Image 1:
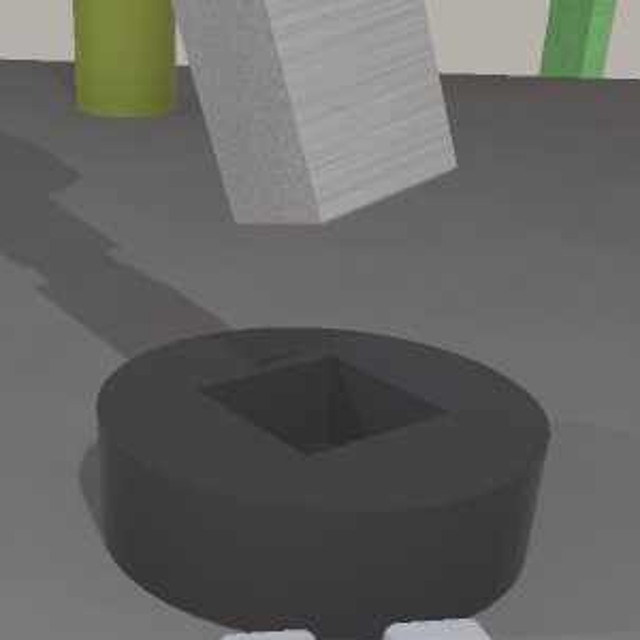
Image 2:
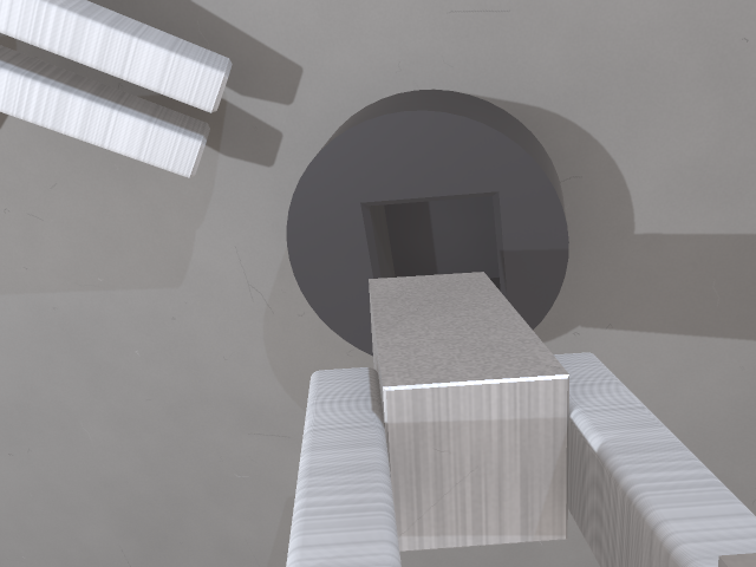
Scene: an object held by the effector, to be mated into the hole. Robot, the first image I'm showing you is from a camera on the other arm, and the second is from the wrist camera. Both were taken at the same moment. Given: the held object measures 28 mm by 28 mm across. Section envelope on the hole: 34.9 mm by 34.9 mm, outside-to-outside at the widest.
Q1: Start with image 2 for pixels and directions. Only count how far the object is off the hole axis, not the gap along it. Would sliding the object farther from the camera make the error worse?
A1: Yes

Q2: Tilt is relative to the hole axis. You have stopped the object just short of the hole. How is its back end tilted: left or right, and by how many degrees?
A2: Right, 10°

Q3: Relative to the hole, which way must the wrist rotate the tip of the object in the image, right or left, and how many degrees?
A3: Right, 10 degrees

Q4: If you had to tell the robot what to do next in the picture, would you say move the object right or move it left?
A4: I'd say move it left.

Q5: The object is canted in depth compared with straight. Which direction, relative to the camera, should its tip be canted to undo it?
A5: Toward the camera

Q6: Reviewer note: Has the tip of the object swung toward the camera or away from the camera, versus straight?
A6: The tip has swung 16° away from the camera.

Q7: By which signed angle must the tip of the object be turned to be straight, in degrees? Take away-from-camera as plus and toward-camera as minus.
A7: -16°

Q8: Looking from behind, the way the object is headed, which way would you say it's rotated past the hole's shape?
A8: Clockwise.
